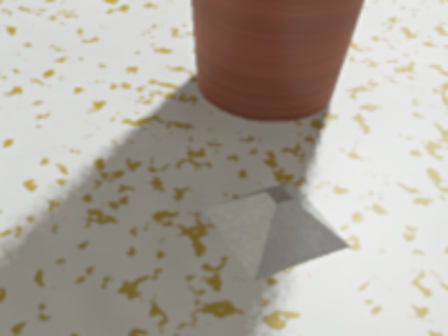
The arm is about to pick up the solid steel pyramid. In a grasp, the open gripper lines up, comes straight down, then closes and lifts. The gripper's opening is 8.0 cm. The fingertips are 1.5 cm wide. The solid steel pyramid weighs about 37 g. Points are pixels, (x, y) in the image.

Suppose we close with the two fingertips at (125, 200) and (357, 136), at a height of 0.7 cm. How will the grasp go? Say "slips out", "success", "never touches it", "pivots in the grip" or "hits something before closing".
never touches it
